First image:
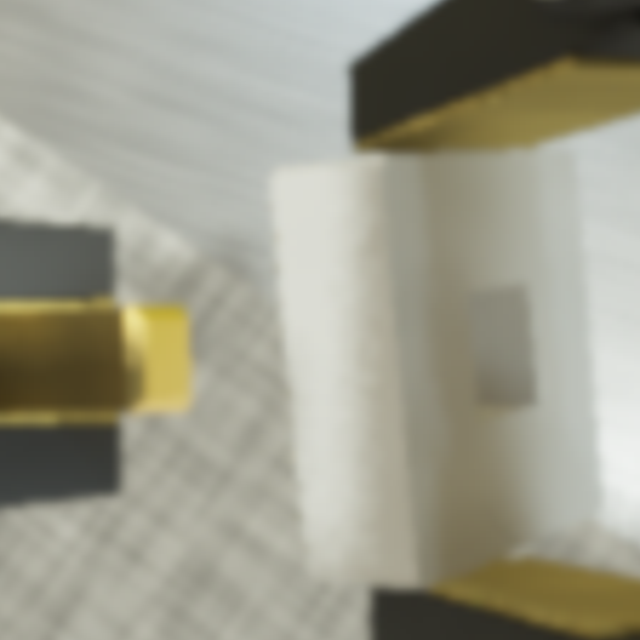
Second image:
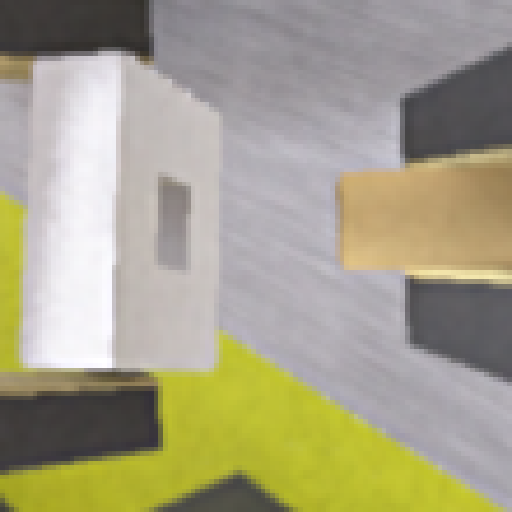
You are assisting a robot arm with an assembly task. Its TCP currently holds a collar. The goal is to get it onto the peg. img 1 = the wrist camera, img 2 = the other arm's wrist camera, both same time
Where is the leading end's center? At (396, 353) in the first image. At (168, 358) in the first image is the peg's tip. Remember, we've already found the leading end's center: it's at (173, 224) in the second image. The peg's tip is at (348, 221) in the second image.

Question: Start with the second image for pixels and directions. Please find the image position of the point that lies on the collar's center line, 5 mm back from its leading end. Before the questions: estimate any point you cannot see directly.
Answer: (131, 225)

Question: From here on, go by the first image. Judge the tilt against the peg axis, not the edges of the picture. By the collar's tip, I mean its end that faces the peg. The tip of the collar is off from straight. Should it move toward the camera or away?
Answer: toward

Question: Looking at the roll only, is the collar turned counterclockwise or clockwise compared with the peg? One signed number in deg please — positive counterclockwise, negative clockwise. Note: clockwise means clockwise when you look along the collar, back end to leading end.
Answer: +6

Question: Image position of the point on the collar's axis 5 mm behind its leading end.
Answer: (449, 351)

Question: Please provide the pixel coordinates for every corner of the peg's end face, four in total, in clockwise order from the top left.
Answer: (144, 317), (188, 318), (191, 397), (146, 399)

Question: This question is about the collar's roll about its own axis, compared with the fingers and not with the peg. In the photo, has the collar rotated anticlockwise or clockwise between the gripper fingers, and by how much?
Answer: It has rotated 6° anticlockwise between the fingers.

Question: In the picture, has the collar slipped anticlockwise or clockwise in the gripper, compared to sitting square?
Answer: anticlockwise

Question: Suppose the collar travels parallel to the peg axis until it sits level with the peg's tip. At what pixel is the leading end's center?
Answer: (183, 360)

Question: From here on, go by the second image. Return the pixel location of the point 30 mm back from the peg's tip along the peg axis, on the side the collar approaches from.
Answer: (90, 228)

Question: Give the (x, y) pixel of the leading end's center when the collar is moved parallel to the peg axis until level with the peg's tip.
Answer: (356, 219)

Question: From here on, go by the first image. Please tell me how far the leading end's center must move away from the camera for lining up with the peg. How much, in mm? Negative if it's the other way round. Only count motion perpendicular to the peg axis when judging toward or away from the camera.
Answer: -3

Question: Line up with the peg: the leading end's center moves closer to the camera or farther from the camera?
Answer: closer

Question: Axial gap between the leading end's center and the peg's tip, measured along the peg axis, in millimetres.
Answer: 21 mm

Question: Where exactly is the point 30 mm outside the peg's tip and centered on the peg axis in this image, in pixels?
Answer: (488, 347)
